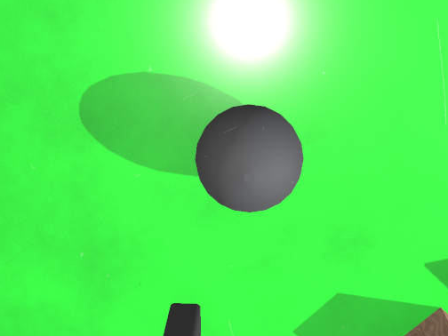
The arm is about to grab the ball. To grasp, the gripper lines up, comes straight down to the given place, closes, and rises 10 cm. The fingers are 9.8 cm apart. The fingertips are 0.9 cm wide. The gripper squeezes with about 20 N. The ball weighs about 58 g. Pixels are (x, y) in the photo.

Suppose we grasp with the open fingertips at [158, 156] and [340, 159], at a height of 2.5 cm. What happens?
It's held firmly, and lifts cleanly.
